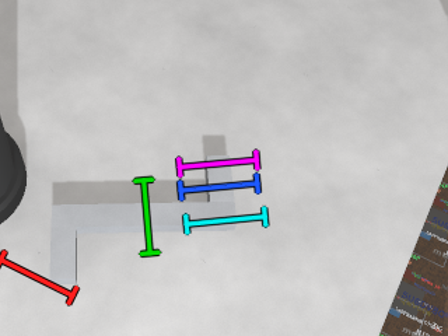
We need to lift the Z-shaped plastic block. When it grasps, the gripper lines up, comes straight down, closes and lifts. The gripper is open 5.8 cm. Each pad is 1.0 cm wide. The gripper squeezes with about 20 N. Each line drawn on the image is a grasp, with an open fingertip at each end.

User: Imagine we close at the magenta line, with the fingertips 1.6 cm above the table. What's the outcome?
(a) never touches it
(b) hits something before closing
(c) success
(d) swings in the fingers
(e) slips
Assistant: a
